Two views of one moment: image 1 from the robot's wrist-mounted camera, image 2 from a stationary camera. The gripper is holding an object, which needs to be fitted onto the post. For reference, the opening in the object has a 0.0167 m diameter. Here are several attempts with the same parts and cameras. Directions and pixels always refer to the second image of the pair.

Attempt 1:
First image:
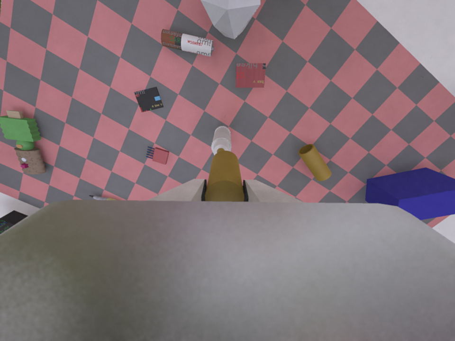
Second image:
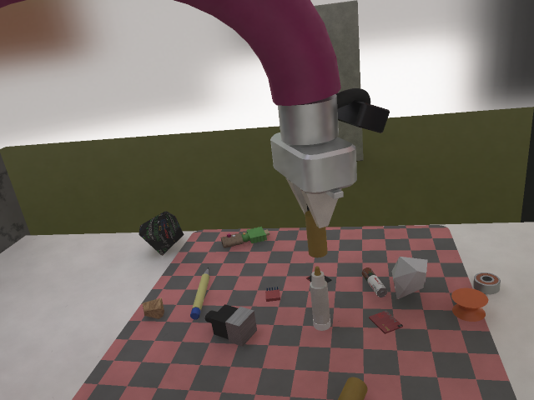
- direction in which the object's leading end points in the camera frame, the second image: [0.12, 0.91, 0.39]
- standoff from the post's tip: 20.1 mm

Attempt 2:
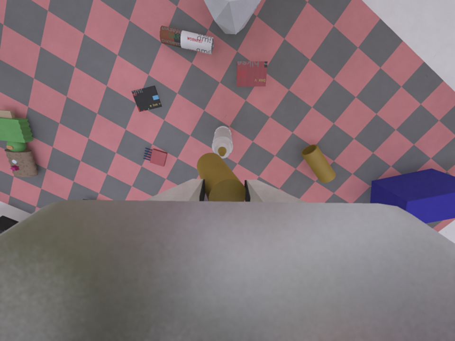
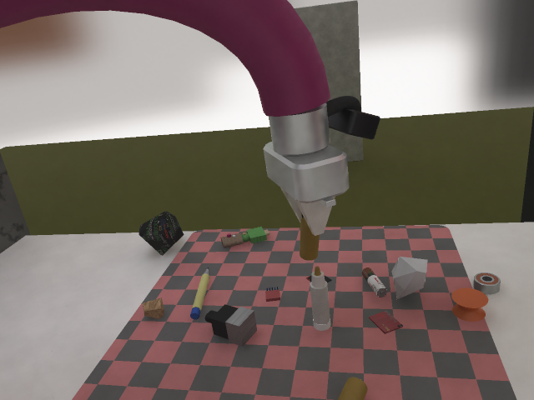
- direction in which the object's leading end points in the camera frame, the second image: [0.01, 0.80, 0.60]
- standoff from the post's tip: 13.9 mm
